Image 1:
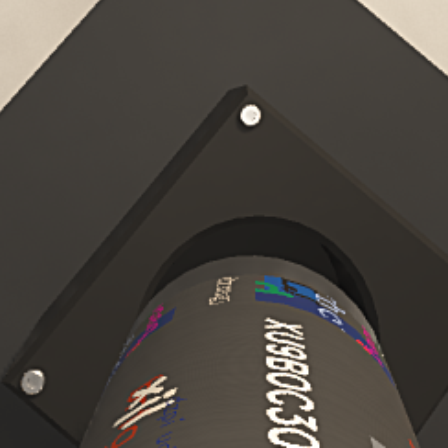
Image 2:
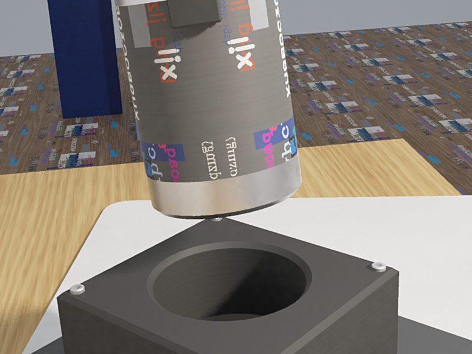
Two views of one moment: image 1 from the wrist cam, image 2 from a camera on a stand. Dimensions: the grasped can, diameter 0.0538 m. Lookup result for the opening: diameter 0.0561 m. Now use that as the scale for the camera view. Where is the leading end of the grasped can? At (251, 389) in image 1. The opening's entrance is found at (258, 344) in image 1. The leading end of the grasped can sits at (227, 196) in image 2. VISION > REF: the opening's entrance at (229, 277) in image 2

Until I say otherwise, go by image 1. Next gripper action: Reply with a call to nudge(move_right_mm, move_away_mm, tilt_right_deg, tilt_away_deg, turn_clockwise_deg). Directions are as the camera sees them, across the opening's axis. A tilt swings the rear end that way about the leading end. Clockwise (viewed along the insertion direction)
nudge(4.4, 2.5, 9, -3, 0)
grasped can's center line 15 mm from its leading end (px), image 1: (251, 430)
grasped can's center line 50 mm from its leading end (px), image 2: (205, 56)
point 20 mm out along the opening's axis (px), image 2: (226, 227)
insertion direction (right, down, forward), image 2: [0.05, 0.93, 0.36]
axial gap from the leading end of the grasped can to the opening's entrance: 29.7 mm
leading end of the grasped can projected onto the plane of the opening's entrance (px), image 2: (231, 270)
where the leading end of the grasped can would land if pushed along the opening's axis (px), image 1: (237, 341)
